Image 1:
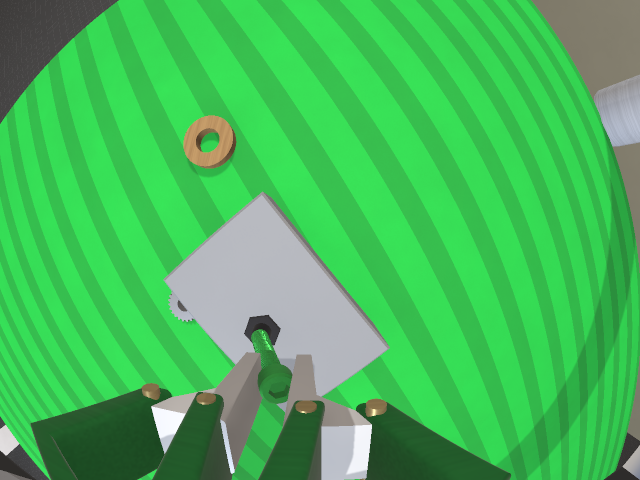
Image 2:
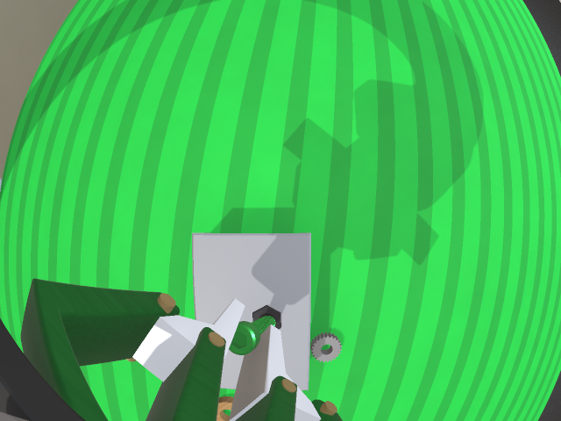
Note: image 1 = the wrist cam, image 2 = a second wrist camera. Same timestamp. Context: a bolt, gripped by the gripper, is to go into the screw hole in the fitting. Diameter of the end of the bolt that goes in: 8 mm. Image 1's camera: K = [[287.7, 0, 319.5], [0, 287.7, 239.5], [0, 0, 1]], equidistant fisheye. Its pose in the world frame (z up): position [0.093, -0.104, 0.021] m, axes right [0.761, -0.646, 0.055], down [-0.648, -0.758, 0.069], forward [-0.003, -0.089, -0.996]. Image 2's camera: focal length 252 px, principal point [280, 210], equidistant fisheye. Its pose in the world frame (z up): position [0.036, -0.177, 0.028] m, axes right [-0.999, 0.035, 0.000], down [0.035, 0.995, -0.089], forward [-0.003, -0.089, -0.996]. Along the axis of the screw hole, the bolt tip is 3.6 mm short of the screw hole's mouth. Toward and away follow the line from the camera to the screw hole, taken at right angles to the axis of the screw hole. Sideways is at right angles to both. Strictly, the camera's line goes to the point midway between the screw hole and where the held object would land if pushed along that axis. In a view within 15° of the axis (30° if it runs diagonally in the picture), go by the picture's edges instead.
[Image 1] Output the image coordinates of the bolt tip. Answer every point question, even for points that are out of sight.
[259, 337]
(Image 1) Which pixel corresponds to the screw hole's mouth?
[261, 332]
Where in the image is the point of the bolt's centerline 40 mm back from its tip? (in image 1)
[277, 384]
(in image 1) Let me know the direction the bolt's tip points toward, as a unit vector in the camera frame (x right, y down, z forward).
[-0.33, -0.09, 0.94]
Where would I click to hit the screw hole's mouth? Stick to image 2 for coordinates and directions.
[266, 320]
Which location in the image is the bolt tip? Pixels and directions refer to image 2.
[268, 322]
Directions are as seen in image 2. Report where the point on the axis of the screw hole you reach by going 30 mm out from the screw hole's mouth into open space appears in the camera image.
[263, 344]
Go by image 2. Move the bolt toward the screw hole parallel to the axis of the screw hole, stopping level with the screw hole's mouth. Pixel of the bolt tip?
[268, 320]
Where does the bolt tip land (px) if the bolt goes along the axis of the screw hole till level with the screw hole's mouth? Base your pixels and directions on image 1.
[260, 334]
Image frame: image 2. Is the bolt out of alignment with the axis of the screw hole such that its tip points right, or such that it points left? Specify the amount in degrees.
Right, 13°
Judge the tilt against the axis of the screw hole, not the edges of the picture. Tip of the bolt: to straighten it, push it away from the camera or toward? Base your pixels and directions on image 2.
Toward
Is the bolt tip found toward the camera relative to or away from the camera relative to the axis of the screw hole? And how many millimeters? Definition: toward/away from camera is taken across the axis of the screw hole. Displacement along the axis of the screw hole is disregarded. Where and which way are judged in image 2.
Toward, 0.5 mm
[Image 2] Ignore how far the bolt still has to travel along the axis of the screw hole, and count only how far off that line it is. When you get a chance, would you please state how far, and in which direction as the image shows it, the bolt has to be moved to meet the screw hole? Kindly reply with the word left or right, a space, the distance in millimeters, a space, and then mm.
left 1.0 mm
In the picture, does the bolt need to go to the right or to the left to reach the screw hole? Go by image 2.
It needs to go to the left.
